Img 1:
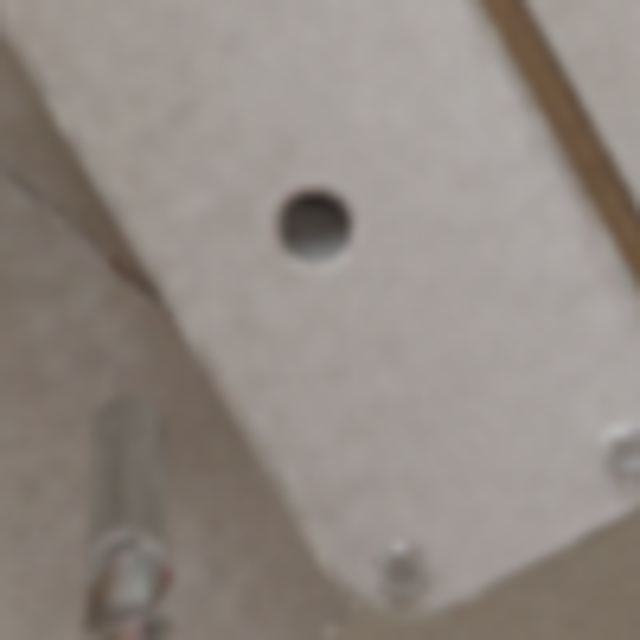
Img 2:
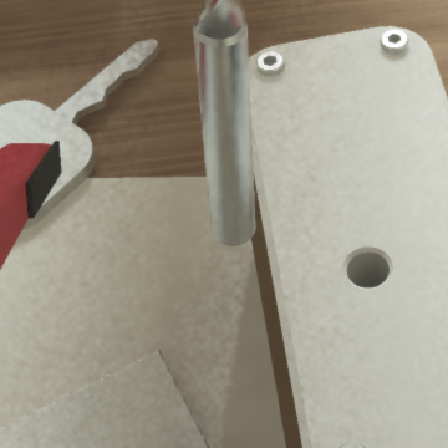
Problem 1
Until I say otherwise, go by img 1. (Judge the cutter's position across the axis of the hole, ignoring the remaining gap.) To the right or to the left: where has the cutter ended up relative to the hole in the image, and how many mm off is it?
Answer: To the left, 12.6 mm
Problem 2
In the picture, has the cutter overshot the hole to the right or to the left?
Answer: It has overshot to the left.
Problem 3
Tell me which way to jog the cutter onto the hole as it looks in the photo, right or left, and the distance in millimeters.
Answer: Right, 12.6 millimeters
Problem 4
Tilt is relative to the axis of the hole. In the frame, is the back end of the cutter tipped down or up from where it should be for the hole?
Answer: up
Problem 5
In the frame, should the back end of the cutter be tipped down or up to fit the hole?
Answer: down
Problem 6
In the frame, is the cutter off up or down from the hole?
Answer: down
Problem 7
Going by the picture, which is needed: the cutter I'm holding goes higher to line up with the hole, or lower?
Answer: higher
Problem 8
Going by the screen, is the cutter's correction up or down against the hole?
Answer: The correction is up on the screen.
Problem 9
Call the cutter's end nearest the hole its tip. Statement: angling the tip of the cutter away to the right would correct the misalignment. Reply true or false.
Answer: true
